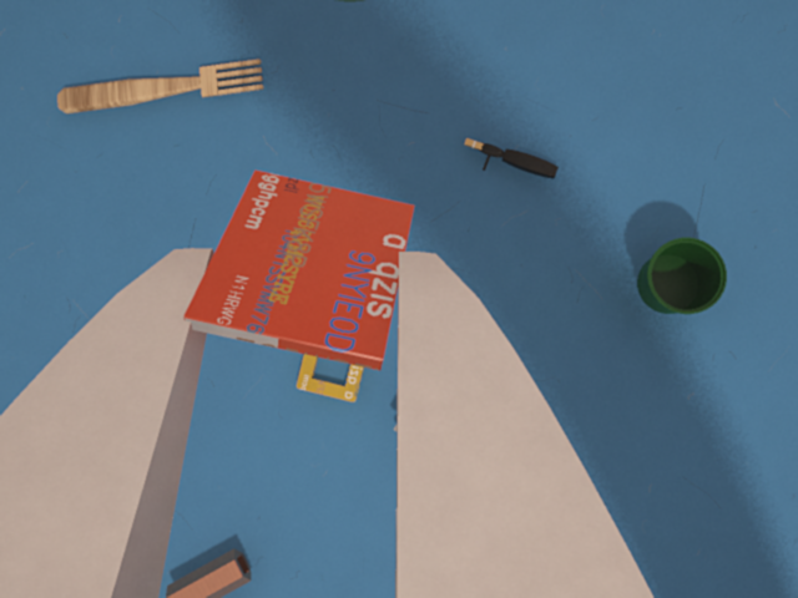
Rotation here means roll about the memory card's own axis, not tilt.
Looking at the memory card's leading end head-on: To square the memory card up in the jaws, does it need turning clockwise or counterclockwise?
Clockwise
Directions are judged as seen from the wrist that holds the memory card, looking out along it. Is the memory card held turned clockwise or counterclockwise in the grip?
Clockwise
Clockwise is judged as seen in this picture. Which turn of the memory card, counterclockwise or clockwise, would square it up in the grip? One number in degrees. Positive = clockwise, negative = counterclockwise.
-9
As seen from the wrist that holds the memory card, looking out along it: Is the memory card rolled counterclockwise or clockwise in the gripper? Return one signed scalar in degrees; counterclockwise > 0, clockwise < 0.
-9
